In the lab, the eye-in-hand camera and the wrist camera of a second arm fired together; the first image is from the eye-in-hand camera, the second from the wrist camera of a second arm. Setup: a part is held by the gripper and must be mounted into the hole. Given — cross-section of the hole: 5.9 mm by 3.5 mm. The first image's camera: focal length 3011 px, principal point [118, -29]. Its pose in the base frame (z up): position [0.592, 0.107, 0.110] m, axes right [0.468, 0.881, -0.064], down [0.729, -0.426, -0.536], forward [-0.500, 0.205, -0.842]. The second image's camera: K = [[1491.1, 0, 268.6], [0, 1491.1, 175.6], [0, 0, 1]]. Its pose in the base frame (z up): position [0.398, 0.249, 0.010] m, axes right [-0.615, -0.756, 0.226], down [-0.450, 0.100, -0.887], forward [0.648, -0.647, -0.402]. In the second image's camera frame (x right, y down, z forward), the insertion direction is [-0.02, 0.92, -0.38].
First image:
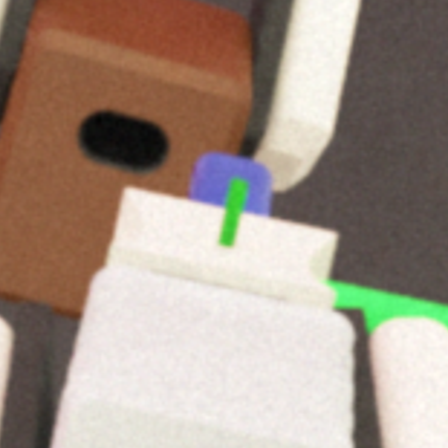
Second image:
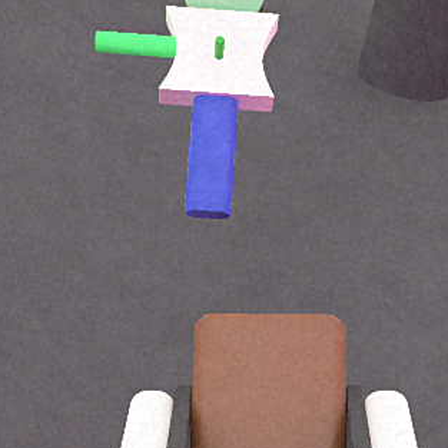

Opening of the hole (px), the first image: [123, 142]
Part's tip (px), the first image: [233, 176]
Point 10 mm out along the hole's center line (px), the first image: [116, 191]
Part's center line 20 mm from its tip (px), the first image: [219, 278]
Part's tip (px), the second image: [207, 214]
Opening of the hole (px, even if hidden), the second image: [268, 327]
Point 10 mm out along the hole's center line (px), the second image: [270, 242]
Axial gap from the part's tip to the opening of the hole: 11.8 mm
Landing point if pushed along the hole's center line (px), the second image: [204, 317]
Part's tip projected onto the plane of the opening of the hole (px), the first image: [234, 119]
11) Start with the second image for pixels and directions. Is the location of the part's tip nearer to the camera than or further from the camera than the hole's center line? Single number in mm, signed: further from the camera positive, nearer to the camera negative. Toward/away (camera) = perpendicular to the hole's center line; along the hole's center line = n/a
-3.5
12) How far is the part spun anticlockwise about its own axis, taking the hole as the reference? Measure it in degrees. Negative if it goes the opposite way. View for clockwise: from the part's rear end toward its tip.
+4
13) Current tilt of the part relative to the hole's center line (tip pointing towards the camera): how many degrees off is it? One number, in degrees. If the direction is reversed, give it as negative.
-1
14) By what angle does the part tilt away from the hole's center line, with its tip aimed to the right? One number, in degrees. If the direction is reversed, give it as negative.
-2
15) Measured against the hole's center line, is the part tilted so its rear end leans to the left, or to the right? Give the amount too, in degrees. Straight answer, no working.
Right, 2°
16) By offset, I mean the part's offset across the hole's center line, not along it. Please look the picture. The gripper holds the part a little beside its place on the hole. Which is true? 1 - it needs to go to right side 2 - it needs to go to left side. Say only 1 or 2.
1
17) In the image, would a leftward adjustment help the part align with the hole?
No
